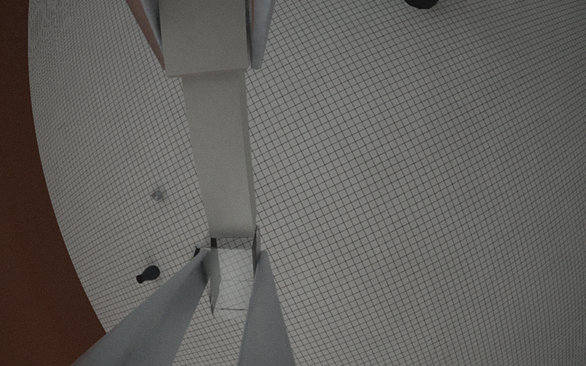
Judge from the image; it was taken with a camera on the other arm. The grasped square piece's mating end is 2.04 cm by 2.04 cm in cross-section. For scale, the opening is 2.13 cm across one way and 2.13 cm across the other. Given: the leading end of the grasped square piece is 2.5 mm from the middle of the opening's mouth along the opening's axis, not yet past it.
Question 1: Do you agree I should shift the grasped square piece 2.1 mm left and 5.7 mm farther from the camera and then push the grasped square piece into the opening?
No. That move goes the wrong way. Swing the grasped square piece's tail end 4° right and 13° farther from the camera, pivoting on its leading end. Move the grasped square piece 2.1 mm left and 5.7 mm closer to the camera. Then push it straight in.
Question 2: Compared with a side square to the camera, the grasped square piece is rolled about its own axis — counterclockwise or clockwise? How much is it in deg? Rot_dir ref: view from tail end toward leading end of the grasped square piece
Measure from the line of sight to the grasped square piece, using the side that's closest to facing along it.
12° clockwise
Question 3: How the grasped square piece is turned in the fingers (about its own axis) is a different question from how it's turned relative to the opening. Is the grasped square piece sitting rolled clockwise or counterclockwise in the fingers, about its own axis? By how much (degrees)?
0°
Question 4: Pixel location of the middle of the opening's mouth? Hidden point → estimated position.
(231, 235)
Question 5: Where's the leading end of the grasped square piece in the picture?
(235, 225)
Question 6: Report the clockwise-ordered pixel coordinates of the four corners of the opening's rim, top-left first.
(214, 225), (255, 226), (251, 247), (204, 246)
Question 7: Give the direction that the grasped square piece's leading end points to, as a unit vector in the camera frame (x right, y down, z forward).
[0.02, 0.86, 0.52]
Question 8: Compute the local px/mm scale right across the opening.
2.1
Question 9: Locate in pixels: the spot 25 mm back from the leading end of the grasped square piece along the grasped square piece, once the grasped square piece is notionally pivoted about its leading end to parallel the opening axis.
(232, 176)
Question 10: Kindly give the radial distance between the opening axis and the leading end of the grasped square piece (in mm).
6.1
